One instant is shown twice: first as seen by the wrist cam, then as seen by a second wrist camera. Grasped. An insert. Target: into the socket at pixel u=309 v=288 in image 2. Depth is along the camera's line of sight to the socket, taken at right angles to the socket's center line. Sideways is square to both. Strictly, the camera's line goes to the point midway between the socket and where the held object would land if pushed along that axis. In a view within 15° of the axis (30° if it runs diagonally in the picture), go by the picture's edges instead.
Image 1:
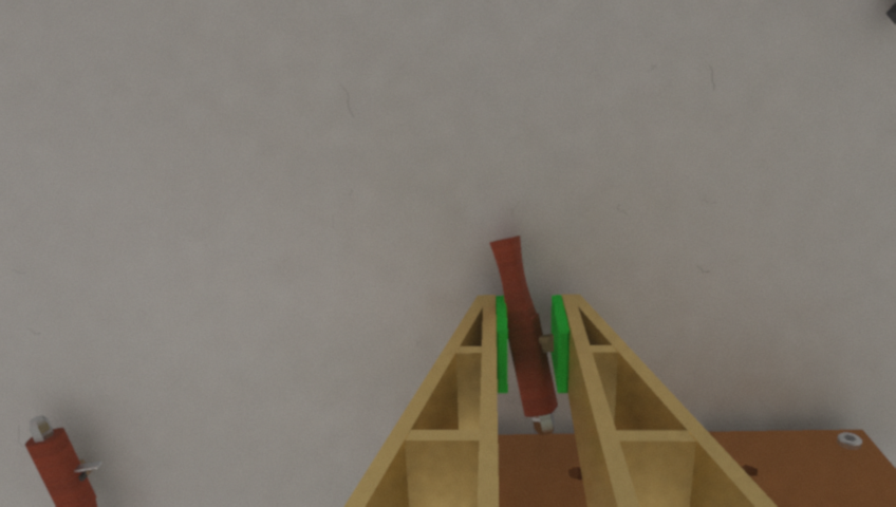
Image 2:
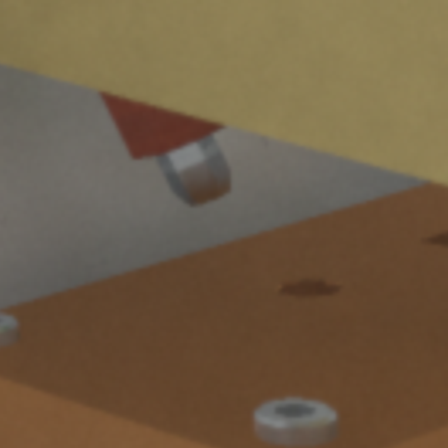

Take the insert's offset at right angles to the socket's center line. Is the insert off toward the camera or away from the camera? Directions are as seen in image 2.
toward the camera

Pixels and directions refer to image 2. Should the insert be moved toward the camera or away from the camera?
away from the camera

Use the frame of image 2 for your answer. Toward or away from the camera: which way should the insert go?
Away from the camera

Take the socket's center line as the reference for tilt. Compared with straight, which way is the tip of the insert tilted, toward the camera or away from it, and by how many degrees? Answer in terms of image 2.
Toward the camera, 5°

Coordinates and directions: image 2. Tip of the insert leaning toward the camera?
Yes

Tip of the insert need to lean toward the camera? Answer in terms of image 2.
No

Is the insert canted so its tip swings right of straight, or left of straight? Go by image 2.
Right

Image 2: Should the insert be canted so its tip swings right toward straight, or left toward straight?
Left

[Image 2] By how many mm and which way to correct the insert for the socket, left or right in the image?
7 mm right

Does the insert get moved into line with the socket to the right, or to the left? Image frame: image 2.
right

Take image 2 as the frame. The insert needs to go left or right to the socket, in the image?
Right
